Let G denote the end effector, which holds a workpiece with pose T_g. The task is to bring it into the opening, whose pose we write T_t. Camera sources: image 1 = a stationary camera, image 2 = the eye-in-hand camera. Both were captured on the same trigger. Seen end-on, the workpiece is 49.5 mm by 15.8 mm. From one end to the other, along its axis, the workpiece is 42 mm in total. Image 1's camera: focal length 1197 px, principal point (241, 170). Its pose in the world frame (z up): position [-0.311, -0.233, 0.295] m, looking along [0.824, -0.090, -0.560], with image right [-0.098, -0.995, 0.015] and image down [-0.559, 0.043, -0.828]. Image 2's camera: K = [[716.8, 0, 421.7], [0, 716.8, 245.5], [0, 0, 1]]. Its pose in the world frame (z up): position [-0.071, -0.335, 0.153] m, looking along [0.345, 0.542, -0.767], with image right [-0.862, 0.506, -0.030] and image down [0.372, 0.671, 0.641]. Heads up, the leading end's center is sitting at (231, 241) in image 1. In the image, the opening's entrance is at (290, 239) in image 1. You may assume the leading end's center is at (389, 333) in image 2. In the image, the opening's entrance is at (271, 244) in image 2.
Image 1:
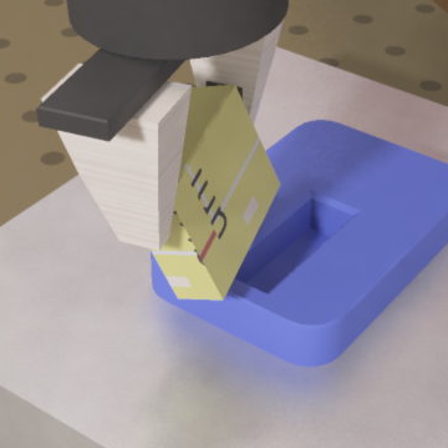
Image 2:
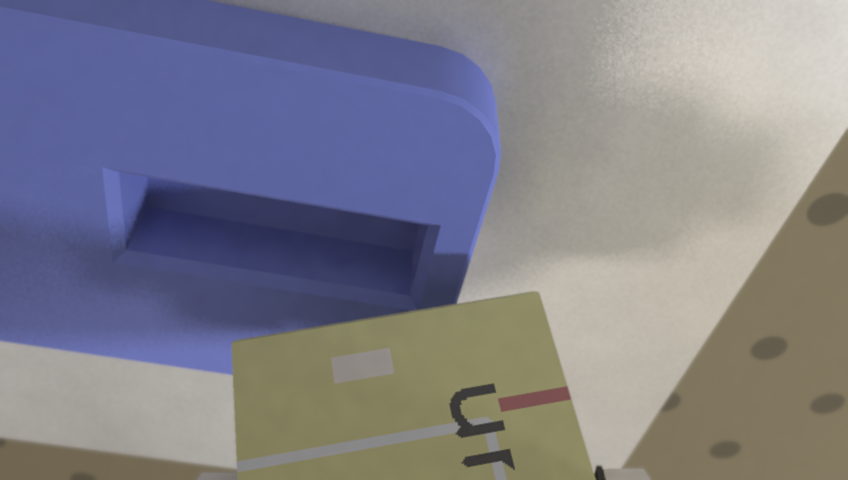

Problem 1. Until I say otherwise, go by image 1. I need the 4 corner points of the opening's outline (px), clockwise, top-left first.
(223, 268), (311, 193), (353, 211), (267, 289)

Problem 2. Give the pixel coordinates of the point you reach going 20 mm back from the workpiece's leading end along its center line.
(207, 193)

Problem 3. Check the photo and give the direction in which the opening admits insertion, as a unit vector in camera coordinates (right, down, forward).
[-0.02, 0.83, 0.56]

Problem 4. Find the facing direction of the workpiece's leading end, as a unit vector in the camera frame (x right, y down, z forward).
[0.35, 0.74, 0.57]

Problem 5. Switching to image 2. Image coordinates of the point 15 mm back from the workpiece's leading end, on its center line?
(404, 419)

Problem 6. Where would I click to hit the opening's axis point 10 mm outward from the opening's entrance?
(259, 285)

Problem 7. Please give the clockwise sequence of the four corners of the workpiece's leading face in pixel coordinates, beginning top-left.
(236, 339), (533, 291), (523, 328), (254, 374)

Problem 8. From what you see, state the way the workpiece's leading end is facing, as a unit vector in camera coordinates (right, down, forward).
[-0.18, -0.84, 0.52]

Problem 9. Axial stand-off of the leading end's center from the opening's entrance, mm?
9.1 mm

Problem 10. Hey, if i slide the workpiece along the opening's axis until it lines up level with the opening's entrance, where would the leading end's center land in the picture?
(393, 296)

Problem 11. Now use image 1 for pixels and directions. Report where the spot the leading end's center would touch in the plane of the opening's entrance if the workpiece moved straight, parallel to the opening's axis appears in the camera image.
(231, 264)

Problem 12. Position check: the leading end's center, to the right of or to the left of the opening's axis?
Left

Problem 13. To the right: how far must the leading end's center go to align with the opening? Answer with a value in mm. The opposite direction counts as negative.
+18.5

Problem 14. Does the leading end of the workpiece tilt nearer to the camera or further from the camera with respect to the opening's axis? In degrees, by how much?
4° further

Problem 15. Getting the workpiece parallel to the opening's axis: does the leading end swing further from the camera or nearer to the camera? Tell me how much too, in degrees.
4° nearer

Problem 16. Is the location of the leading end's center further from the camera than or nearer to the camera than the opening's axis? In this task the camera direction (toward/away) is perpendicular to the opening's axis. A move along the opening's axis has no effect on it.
Nearer

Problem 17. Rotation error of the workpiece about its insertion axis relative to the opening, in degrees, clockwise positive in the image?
-13

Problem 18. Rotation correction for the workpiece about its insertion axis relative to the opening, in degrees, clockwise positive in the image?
+13

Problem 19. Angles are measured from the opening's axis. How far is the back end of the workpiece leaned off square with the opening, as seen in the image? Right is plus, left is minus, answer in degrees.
-21°

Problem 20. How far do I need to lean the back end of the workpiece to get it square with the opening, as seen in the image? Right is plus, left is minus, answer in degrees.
21°
